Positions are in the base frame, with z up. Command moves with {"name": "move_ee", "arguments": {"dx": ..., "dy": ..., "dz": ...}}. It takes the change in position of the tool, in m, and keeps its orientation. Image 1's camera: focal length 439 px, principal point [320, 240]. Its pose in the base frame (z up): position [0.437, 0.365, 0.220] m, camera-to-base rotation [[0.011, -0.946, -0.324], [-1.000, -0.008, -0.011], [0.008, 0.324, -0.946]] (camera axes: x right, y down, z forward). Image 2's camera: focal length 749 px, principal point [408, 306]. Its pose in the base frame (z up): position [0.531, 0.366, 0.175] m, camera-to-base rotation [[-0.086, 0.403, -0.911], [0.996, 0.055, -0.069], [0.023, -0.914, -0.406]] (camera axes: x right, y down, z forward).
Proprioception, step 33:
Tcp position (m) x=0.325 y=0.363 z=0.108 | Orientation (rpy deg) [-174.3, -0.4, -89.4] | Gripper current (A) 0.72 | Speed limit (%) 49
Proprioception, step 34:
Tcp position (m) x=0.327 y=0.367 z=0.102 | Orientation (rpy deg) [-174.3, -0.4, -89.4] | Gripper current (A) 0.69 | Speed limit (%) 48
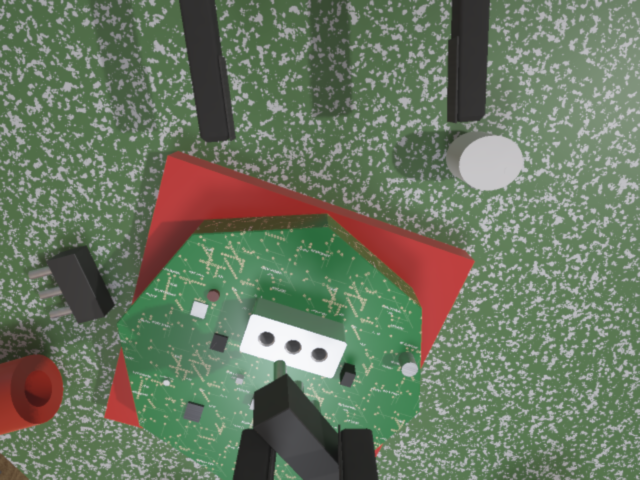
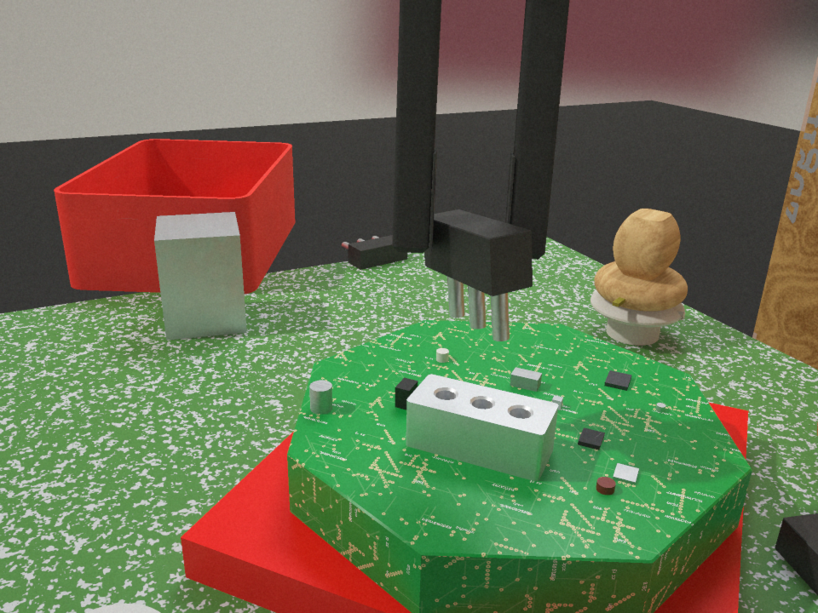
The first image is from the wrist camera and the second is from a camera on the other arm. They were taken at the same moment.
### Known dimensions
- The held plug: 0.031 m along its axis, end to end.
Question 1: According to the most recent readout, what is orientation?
[-174.3, -0.4, -89.4]

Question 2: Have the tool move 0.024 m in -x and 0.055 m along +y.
{"name": "move_ee", "arguments": {"dx": -0.024, "dy": 0.055, "dz": 0.000}}

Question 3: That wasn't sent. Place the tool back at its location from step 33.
{"name": "move_ee", "arguments": {"dx": -0.002, "dy": -0.004, "dz": 0.006}}
